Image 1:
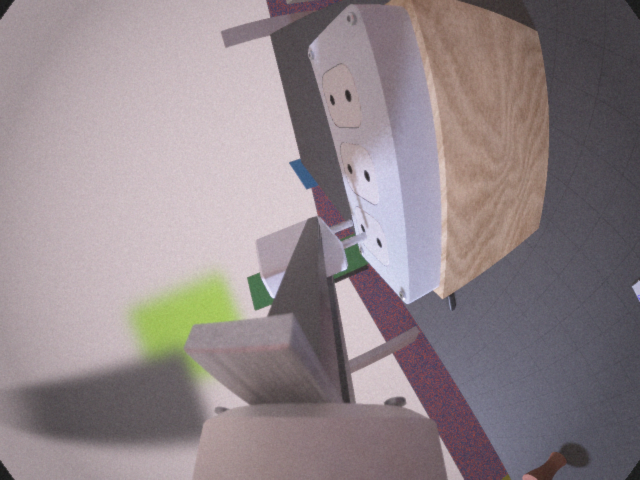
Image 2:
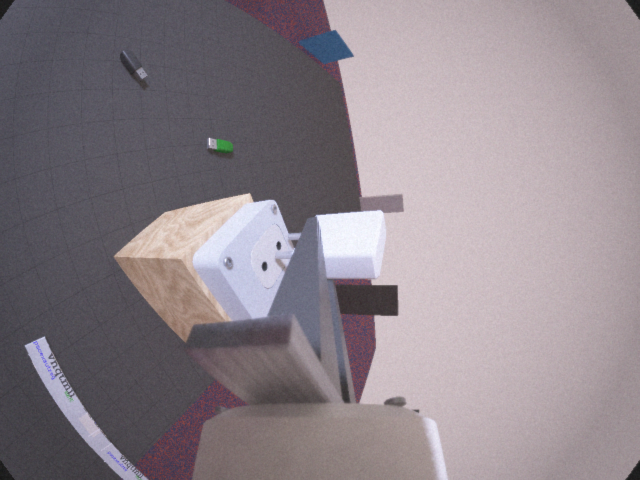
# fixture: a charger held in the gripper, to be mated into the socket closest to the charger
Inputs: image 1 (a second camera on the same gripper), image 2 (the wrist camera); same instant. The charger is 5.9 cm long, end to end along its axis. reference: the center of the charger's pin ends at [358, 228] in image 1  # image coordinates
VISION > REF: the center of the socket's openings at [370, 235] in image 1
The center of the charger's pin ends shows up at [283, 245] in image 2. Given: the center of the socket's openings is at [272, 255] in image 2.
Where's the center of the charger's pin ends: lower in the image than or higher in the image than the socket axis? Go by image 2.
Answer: Higher
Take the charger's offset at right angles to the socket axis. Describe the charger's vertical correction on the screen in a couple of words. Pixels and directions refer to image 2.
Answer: Move it down
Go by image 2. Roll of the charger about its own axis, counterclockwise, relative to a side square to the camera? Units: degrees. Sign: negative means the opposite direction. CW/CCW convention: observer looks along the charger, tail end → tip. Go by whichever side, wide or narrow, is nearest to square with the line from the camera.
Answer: +35
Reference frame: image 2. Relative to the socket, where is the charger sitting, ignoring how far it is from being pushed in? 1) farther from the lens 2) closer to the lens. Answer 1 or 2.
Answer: 1
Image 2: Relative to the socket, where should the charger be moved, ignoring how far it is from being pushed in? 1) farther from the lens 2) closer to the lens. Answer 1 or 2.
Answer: 2
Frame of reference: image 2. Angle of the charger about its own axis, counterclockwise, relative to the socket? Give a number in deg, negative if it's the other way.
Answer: -1
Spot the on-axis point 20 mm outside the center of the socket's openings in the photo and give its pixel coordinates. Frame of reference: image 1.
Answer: [337, 249]
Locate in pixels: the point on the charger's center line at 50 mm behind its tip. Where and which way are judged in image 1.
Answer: [277, 261]
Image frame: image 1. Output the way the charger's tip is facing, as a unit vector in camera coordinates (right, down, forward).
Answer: [0.92, -0.37, 0.13]
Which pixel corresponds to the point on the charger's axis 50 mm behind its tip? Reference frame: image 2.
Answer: [364, 242]
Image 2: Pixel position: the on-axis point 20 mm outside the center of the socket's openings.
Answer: [302, 255]
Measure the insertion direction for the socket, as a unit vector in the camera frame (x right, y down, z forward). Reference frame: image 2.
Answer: [-0.92, 0.04, 0.39]
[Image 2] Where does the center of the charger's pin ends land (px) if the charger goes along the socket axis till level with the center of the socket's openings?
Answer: [279, 245]
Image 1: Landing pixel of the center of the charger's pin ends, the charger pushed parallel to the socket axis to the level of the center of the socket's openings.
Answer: [362, 227]
